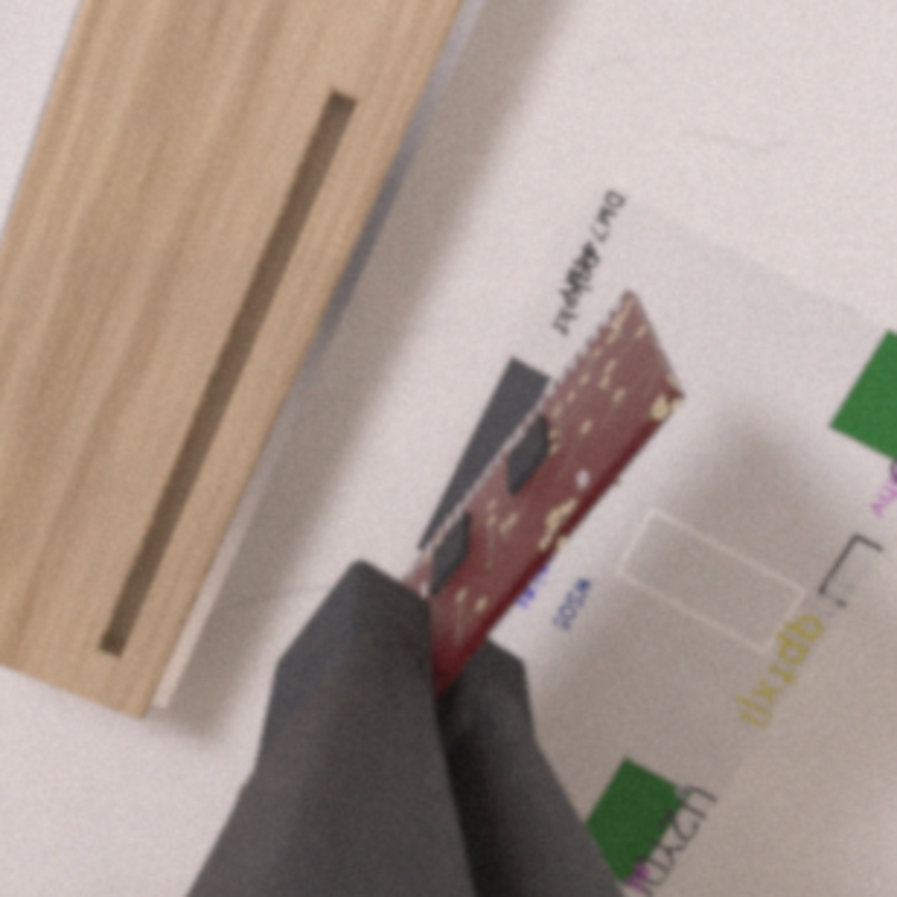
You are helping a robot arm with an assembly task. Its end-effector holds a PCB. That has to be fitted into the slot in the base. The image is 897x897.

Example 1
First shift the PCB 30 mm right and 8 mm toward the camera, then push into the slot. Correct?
Not yet. That move goes the wrong way. Swing the PCB's rear end 4° right, pivoting on its leading end. Roll it 10° counterclockwise, as seen from its rear end. Shift the PCB 30 mm left and 8 mm toward the camera. Then push it straight in.
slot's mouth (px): [216, 402]
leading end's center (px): [421, 562]
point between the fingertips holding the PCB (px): [400, 665]
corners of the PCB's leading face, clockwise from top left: [616, 300], [627, 309], [257, 782], [247, 776]
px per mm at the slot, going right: 7.7
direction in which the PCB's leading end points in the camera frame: [0.06, -0.38, 0.92]
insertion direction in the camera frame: [0.00, -0.41, 0.91]
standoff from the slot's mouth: 18 mm
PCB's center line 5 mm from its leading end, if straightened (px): [421, 579]
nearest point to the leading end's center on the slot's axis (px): [193, 448]
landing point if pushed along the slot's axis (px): [422, 506]
